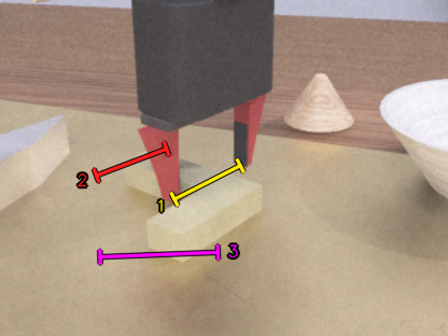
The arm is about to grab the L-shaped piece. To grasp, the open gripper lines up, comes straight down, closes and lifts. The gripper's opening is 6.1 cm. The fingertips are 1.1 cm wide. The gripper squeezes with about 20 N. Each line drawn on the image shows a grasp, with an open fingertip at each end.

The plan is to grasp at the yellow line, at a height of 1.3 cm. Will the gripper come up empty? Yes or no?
No
